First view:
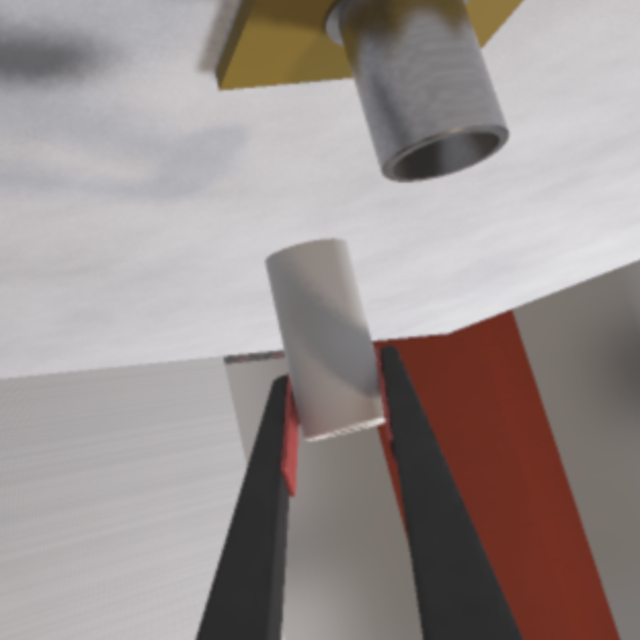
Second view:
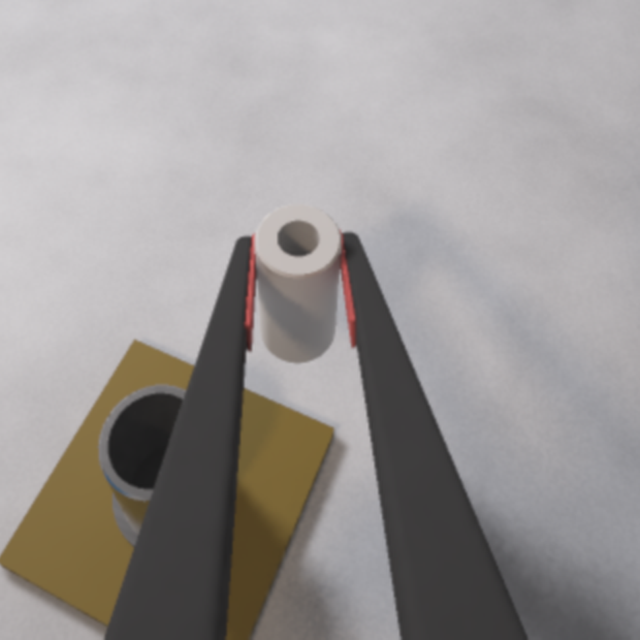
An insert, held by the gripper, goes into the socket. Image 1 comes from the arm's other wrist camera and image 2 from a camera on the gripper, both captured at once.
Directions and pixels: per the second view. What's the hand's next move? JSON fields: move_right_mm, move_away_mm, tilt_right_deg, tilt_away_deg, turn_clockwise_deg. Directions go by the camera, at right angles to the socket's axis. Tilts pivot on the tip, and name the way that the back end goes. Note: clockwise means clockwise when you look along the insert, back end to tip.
{"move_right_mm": -30.5, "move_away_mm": -13.8, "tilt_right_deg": -1, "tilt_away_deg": 0, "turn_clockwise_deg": 0}
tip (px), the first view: (306, 252)
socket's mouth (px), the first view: (446, 156)
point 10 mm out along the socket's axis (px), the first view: (465, 215)
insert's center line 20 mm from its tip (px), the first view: (332, 363)
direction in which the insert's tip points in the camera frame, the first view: [-0.23, -0.92, 0.31]
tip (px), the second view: (297, 327)
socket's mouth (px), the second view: (155, 439)
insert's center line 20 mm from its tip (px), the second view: (298, 273)
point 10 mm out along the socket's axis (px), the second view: (147, 417)
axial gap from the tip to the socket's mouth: 3.6 mm
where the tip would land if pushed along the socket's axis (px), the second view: (298, 335)
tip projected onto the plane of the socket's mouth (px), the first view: (301, 233)
